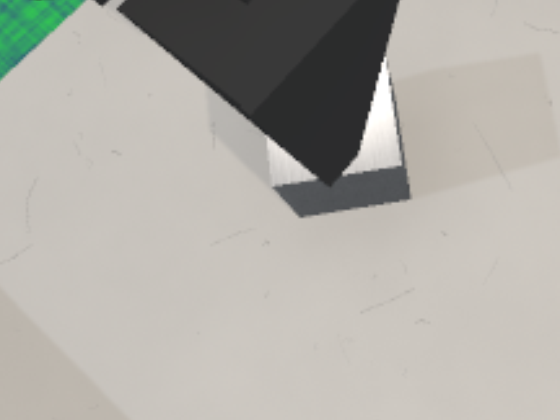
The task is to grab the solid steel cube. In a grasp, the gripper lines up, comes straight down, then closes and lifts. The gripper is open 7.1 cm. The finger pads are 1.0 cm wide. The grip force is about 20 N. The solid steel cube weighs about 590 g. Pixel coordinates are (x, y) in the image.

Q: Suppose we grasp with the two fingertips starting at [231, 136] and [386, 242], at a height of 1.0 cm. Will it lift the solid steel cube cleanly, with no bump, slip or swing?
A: No.
